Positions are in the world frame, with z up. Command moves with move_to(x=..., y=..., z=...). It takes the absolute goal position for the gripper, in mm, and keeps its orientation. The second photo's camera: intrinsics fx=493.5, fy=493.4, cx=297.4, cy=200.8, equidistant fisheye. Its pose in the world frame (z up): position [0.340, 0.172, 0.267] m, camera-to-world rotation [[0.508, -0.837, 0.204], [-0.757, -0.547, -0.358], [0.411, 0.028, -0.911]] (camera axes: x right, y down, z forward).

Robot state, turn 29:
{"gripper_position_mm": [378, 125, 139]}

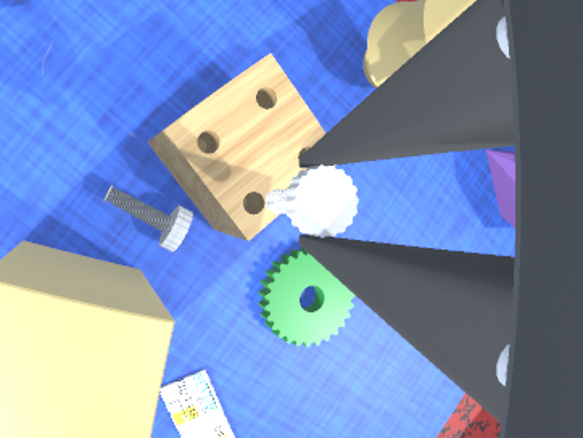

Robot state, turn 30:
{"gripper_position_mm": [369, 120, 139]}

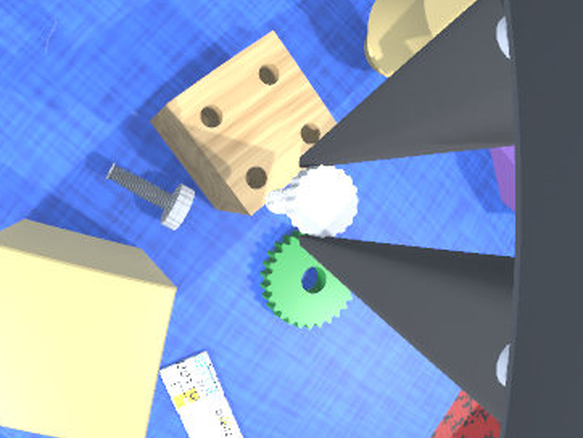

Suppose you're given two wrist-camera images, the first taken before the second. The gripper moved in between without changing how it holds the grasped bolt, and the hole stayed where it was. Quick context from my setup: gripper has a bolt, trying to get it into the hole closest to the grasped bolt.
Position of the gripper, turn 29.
[378, 125, 139]
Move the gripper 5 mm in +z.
move_to(x=369, y=120, z=144)
